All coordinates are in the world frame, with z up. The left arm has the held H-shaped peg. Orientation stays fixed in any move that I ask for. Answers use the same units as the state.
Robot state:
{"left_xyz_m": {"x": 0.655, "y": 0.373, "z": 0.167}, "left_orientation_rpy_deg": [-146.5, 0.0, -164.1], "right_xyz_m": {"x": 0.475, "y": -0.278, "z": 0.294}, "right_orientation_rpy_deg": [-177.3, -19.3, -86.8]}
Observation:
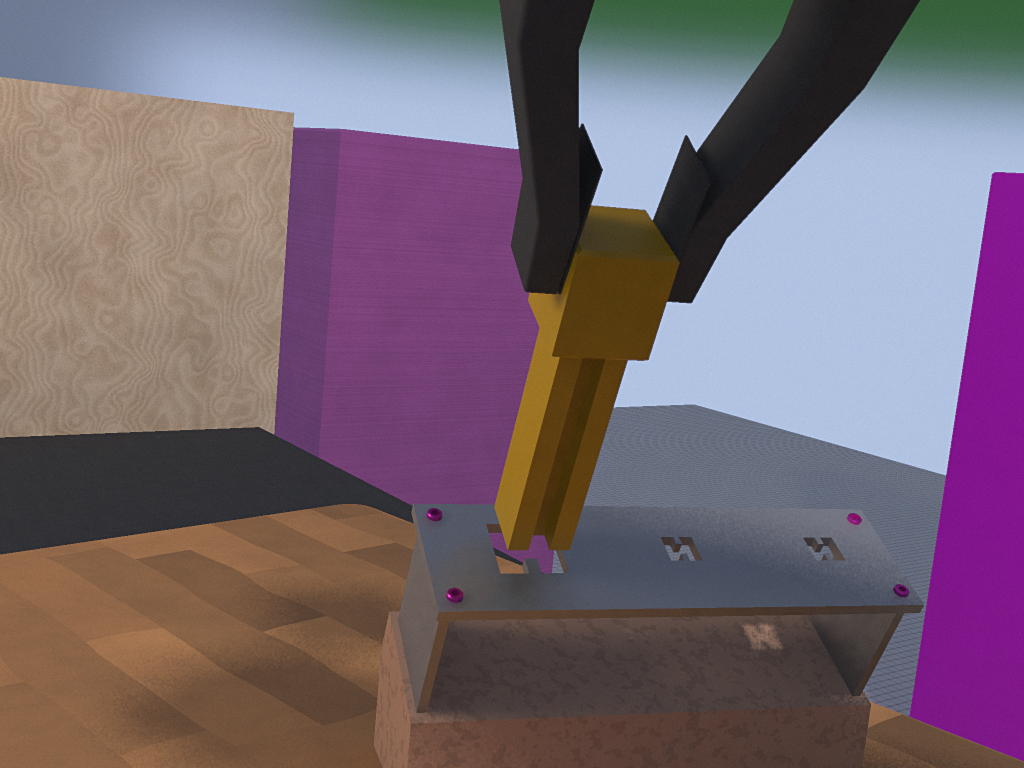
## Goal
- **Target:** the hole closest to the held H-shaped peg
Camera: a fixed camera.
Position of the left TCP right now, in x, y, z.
{"x": 0.655, "y": 0.373, "z": 0.167}

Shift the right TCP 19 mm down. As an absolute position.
{"x": 0.475, "y": -0.278, "z": 0.275}
